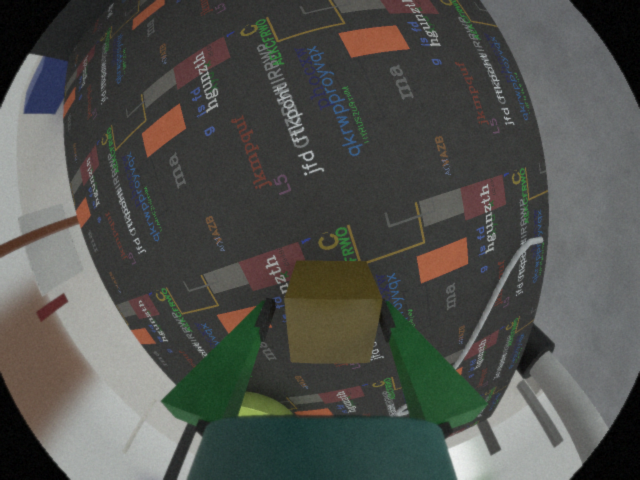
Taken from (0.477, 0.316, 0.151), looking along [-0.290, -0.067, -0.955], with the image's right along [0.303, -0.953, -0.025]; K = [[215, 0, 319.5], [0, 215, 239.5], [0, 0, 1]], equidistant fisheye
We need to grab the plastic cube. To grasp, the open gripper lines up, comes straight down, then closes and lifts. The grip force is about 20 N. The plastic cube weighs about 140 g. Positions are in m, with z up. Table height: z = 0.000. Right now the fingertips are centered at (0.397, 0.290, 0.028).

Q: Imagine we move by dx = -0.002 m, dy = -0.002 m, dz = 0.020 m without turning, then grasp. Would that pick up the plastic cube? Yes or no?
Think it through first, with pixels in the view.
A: Open fingertips: (272, 324) and (382, 325)
Their height above the table: 0.048 m
Way in: clear.
The fingers overlap it by 0.005 m from their tips.
Width at the pads: 0.053 m
Once gripped, the pads press on it head-on.
Weight: about 140 g
Center of mass: (331, 310), 0.003 m horizontally from the middle of where it's gripped
The pads can hold that.
Answer: Yes

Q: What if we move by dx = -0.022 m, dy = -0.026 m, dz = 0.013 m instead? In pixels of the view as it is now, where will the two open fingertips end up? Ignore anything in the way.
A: (301, 347) and (396, 344)

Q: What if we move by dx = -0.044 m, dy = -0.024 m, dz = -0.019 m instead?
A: (296, 337) and (374, 336)
